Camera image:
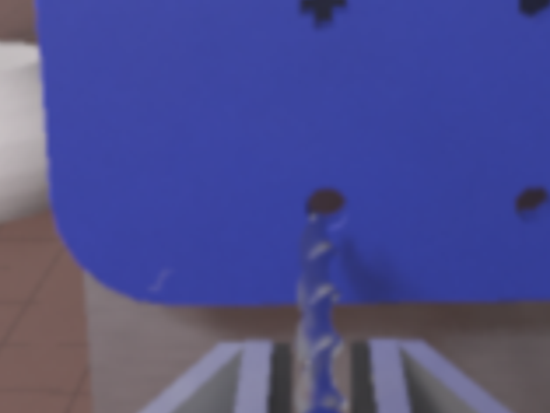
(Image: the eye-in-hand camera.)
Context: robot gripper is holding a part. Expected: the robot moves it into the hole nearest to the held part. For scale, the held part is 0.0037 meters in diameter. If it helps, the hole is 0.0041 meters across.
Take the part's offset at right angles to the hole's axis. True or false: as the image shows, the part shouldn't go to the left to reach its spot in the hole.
True

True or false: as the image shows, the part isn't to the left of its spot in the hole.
False

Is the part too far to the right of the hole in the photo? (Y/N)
N
